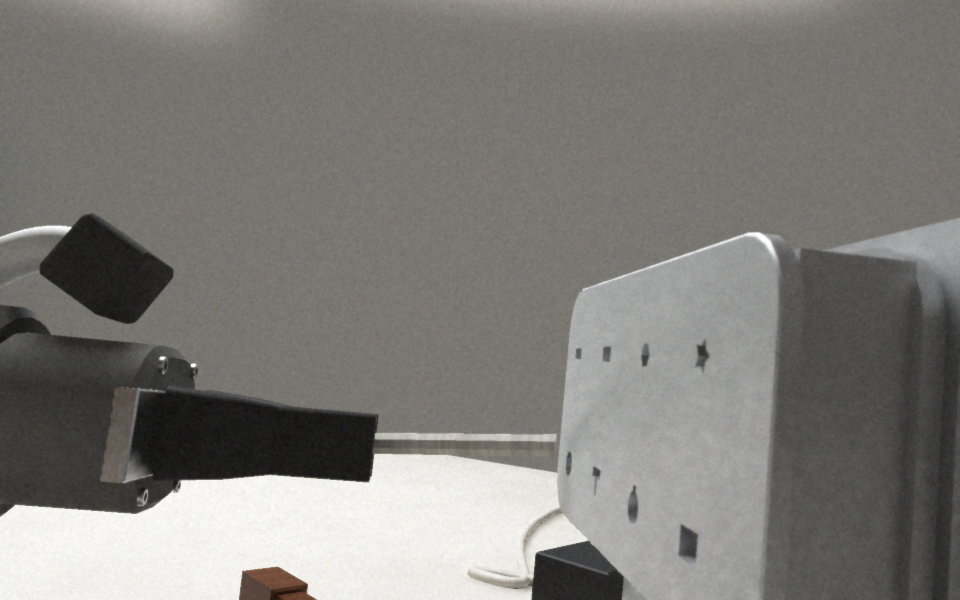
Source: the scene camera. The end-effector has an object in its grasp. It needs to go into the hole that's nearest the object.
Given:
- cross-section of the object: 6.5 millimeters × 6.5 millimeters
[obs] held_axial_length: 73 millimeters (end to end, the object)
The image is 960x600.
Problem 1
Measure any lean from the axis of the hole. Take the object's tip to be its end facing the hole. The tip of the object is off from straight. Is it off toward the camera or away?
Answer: toward
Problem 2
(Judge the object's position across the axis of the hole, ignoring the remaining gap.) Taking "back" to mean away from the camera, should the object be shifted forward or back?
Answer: forward
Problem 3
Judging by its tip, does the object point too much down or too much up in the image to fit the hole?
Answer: up
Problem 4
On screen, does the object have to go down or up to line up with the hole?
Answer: Down
